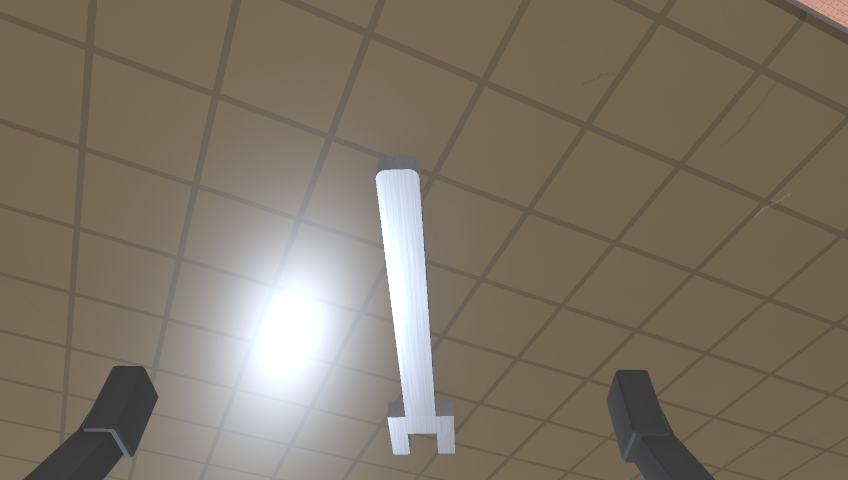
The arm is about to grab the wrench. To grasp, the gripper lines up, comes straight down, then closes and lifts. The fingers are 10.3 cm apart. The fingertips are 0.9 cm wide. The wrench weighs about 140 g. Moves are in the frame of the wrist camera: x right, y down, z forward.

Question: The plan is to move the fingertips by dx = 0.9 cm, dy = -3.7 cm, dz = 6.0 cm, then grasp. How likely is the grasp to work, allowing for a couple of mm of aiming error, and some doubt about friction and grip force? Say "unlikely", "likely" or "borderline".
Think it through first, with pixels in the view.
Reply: Open fingertips: (264, 223) and (579, 225)
Their height above the table: 0.4 cm
Way in: clear.
The fingers overlap it by 0.4 cm from their tips.
Width at the pads: 1.2 cm
Once gripped, the pads press on it head-on.
Weight: about 140 g
Center of mass: (414, 348), 6.2 cm horizontally from the middle of where it's gripped
The pads can hold that.
Answer: likely

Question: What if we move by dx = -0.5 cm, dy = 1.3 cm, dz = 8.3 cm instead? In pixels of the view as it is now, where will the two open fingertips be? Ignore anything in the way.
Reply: (243, 361) and (524, 363)

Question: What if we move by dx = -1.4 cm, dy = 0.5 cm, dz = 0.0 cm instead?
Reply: (92, 404) and (549, 408)

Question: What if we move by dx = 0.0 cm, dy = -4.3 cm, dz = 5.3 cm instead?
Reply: (230, 204) and (556, 206)
